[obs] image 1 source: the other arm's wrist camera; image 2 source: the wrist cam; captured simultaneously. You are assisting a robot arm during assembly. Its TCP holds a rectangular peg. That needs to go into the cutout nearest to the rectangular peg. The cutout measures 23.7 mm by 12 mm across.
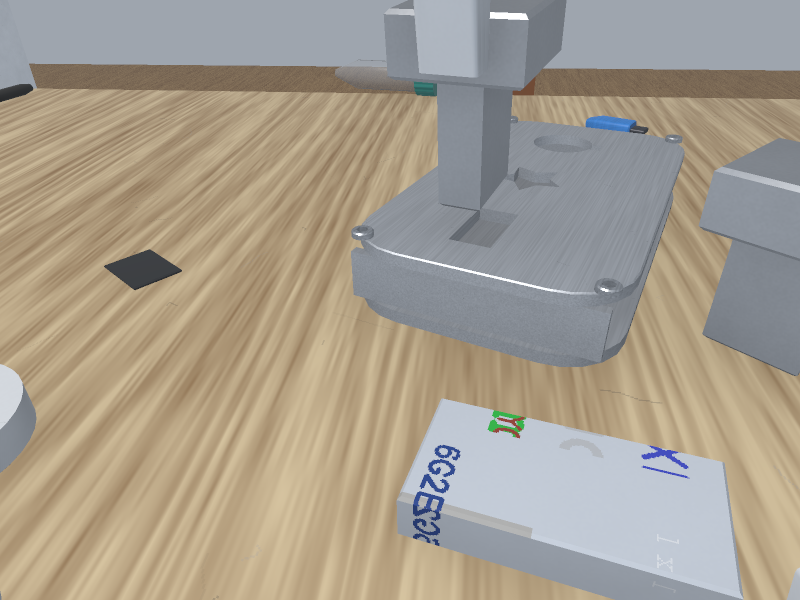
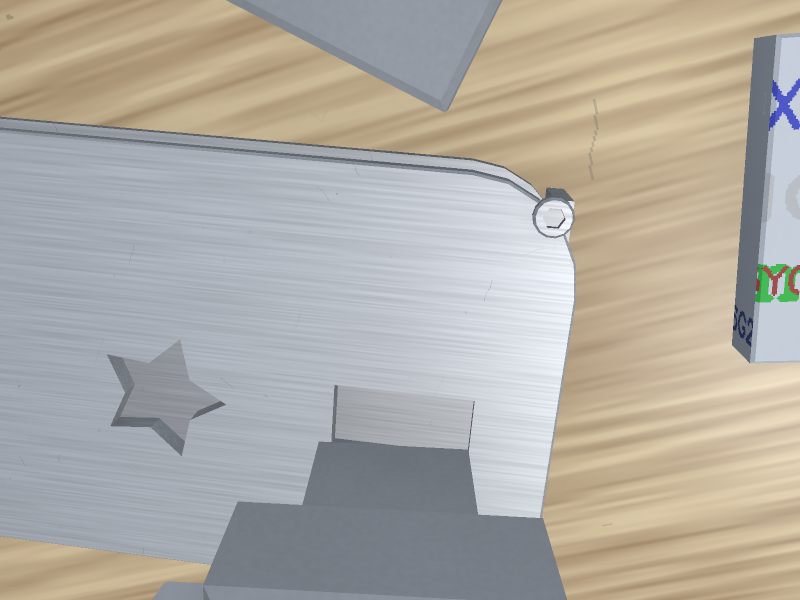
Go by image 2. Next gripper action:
Tilt the rectangular peg's rear end 5° to the left, pivoting on its tip. Move the rectangular peg 3.9 mm nearer to the camera. Then slide it straight in.
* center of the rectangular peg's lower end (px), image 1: (474, 191)
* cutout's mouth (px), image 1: (485, 226)
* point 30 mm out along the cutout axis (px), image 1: (492, 119)
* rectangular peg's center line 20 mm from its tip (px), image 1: (476, 120)
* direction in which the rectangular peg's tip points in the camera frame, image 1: [0.05, 0.80, 0.60]
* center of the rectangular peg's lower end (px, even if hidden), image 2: (391, 475)
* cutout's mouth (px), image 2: (401, 425)
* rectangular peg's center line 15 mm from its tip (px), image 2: (388, 532)
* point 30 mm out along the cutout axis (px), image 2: (379, 529)
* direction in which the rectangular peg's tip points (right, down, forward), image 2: [0.02, -0.29, 0.96]
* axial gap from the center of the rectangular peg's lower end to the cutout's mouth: 9.8 mm
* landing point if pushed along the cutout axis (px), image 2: (398, 445)
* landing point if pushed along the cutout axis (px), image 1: (472, 223)
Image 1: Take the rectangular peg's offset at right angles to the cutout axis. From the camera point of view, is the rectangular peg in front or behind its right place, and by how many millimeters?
Behind, 1.5 mm
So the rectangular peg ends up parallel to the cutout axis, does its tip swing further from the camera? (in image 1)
no
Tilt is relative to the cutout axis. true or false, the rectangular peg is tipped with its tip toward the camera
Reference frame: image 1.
false
